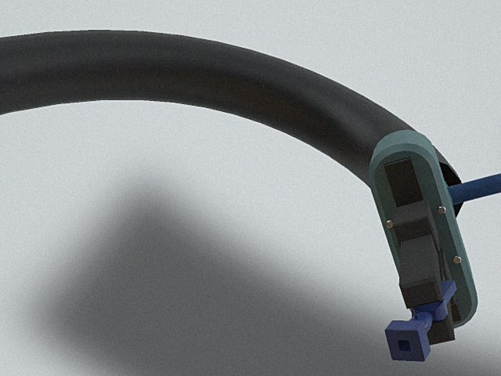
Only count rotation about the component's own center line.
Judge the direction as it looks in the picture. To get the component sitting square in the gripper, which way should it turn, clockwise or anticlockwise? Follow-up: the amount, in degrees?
4 degrees anticlockwise
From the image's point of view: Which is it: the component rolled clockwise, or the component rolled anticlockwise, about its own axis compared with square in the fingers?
Clockwise
